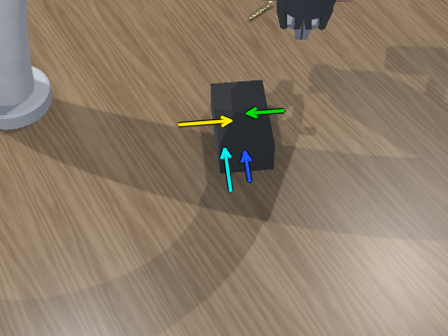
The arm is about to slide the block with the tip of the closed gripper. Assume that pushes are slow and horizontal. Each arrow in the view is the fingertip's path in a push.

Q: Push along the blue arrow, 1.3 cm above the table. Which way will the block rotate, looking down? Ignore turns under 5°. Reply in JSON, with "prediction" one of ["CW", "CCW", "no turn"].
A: {"prediction": "no turn"}
